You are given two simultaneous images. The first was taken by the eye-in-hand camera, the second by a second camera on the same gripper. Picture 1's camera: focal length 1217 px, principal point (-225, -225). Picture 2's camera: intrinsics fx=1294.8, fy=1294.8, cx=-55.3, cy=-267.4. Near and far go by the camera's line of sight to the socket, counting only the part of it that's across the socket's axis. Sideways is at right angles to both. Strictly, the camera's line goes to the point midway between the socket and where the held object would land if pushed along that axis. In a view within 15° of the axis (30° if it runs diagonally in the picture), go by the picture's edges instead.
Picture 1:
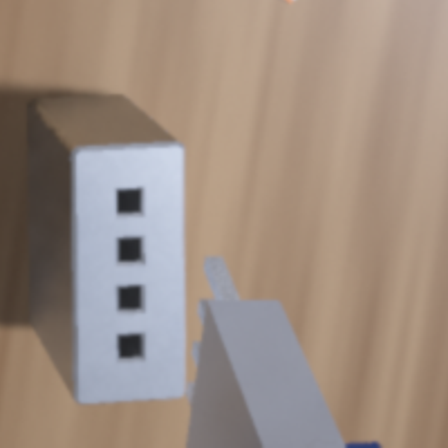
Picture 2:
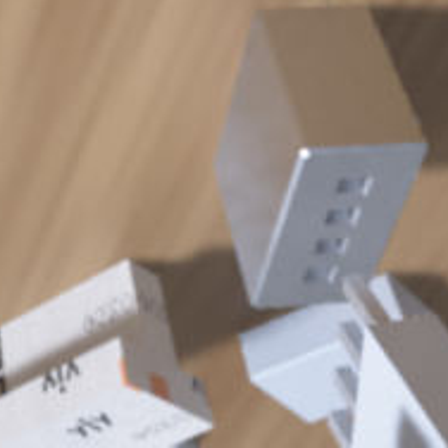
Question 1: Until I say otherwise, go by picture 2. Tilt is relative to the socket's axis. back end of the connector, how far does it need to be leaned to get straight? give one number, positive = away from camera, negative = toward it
+15°
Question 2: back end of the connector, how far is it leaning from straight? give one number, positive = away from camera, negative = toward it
-15°
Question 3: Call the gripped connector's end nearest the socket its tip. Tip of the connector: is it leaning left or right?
Left.
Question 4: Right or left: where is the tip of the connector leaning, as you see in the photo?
left
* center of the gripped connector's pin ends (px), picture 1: (203, 326)
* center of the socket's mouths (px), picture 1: (130, 275)
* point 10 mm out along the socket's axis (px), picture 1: (169, 323)
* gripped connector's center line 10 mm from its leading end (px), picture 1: (236, 417)
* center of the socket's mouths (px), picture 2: (335, 233)
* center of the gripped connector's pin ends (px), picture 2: (343, 350)
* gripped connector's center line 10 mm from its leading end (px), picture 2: (402, 444)
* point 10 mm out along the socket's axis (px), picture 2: (370, 335)
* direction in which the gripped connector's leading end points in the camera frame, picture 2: [-0.20, -0.32, 0.92]
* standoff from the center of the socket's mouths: 11.1 mm
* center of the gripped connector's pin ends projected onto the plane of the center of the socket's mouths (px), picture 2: (306, 235)
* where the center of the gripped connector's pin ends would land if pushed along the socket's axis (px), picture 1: (157, 272)
